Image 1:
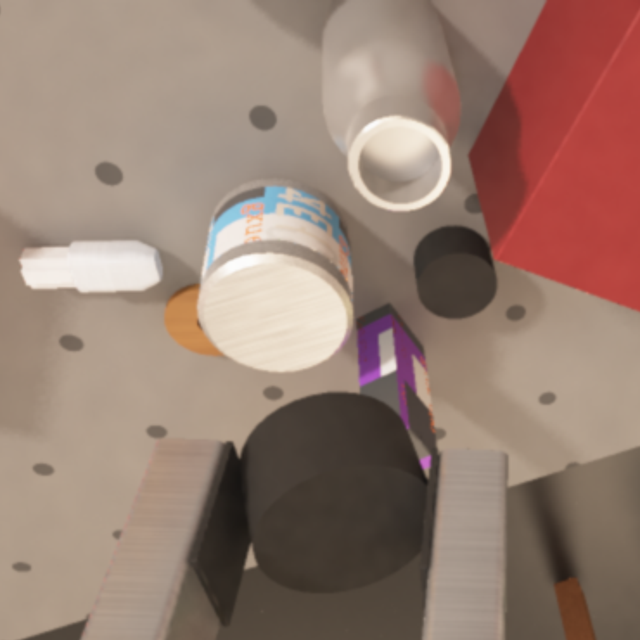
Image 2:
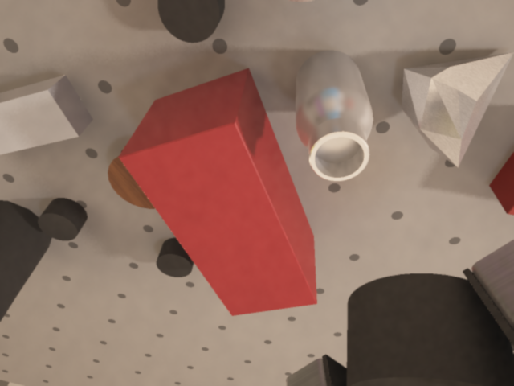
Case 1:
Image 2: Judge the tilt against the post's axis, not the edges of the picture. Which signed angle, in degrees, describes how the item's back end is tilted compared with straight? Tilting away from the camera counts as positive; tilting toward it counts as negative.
+8.3°
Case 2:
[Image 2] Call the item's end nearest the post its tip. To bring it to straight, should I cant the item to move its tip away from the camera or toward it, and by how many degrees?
Tip away from the camera, 8.3°
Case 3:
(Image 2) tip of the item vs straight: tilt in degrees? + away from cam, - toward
-8.3°
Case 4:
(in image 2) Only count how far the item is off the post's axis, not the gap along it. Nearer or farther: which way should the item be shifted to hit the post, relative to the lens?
Farther
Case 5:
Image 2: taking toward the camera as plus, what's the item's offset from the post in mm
+16 mm
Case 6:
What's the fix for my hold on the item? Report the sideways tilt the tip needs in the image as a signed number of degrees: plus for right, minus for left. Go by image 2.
-7.9°
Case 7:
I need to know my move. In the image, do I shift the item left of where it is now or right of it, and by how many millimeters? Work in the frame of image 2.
Left of it, 13 mm
